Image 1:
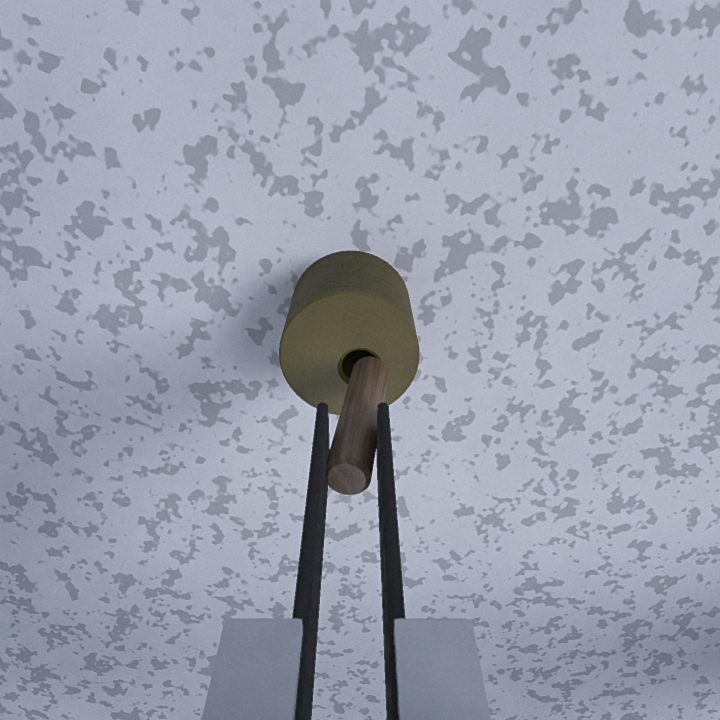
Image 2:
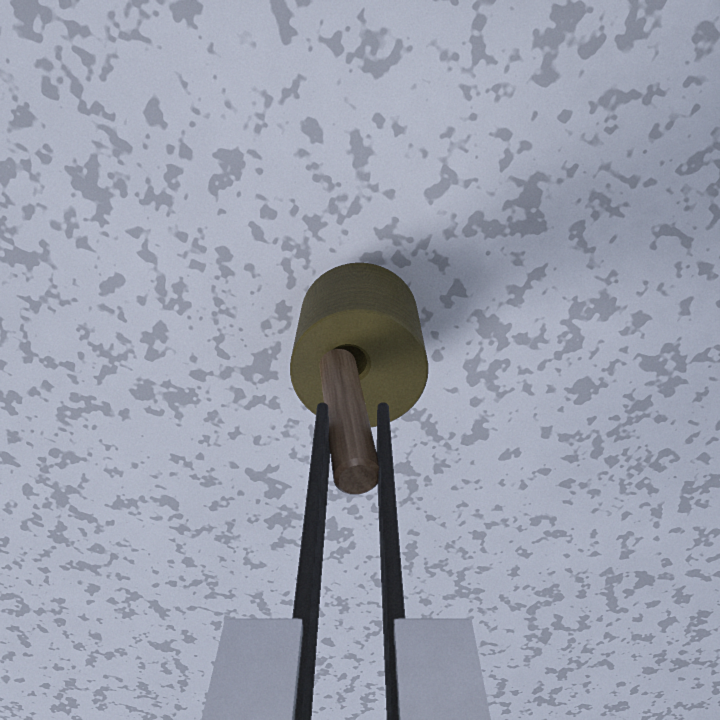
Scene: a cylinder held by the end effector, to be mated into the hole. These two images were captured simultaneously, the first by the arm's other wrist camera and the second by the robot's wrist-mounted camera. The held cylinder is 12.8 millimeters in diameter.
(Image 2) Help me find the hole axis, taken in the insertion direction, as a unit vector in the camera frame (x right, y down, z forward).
[0.00, -0.50, 0.87]

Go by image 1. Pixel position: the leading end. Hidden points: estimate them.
(370, 371)

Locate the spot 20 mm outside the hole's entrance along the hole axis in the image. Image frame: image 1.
(360, 397)

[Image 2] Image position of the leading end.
(337, 362)

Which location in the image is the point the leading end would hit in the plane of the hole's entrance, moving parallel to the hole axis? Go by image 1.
(370, 370)

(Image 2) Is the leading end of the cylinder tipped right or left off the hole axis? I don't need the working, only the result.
Left

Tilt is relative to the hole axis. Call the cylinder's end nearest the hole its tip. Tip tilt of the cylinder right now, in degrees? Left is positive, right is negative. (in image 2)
+7.0°

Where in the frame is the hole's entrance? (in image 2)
(348, 364)

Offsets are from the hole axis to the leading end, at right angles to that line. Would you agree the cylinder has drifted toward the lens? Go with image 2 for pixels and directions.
Yes

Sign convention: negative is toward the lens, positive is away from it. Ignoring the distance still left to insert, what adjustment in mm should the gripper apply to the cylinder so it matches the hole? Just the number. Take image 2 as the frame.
0.7

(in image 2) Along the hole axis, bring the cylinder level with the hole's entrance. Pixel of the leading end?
(337, 361)

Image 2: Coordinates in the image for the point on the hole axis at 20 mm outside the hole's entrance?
(347, 395)

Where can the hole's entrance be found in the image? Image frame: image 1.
(360, 367)

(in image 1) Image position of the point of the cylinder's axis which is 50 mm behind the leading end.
(352, 455)
